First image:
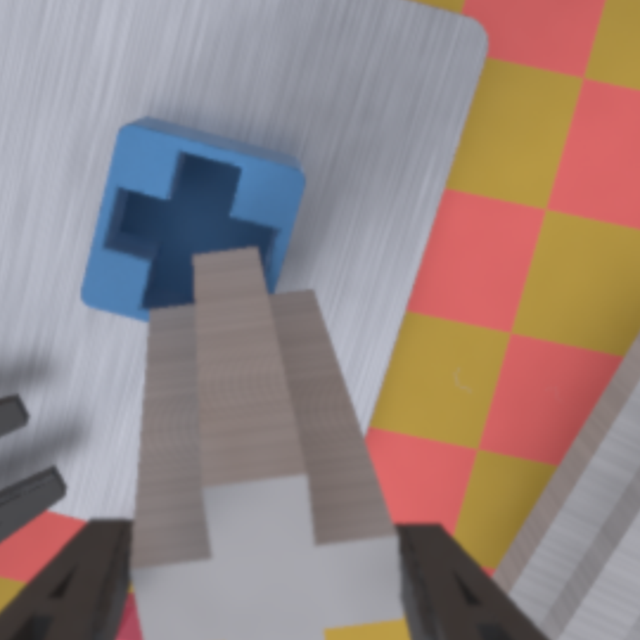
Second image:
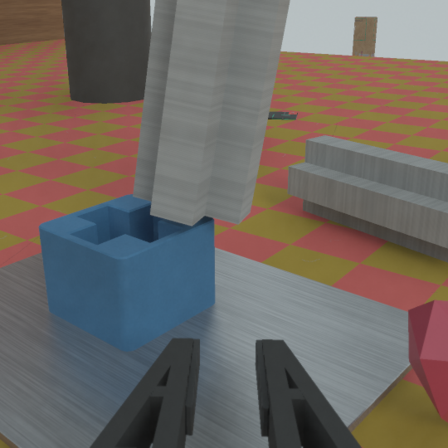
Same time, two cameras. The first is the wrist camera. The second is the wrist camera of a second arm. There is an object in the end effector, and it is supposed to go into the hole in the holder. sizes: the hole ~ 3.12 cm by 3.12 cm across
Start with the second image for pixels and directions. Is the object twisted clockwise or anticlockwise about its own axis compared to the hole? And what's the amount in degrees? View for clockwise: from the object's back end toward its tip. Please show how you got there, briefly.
Across its tip, its midline runs from (141, 191) to (244, 218)
Matched to the hole, that would run from (153, 187) to (234, 223)
So it's rolled about 22° anticlockwise
Final answer: Anticlockwise, 22 deg
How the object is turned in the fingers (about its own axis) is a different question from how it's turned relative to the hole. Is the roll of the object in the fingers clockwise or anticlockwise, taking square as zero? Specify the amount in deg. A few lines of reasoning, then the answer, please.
Across its tip, its midline runs from (141, 191) to (244, 218)
Square in the fingers, that would run from (144, 189) to (242, 220)
So it's rolled about 7° anticlockwise
Final answer: Anticlockwise, 7 deg
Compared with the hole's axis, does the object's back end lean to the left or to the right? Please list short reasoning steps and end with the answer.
Tip at (191, 204)
50 mm back along its center line: (220, 17)
If it were straight, that would be at (187, 15)
The difference has a component of 32.9 px to the right
At about 4.0 px/mm, that's 32.9 / 4.0 = 8.2 mm
Its back end leans asin(8.2 / 50) = 9° that way, so its tip points to the left
Final answer: Right
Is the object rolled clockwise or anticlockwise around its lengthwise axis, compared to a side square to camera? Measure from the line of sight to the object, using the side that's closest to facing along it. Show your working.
Across its tip, its midline runs from (141, 191) to (244, 218)
Square to the camera, that would run from (136, 196) to (246, 212)
So it's rolled about 18° clockwise
Final answer: Clockwise
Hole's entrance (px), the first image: (190, 239)
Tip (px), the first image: (235, 328)
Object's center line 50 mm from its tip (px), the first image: (252, 461)
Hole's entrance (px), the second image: (127, 221)
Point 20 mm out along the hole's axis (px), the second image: (122, 152)
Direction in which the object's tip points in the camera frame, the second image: [-0.15, 0.92, 0.35]
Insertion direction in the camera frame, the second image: [0.01, 0.93, 0.36]
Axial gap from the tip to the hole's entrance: 4.6 mm
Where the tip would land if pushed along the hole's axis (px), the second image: (192, 220)
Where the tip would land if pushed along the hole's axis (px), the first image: (236, 322)
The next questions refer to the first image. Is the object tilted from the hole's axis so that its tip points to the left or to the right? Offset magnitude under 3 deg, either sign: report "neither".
Left
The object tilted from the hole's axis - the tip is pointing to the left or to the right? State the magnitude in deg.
Left, 5 deg
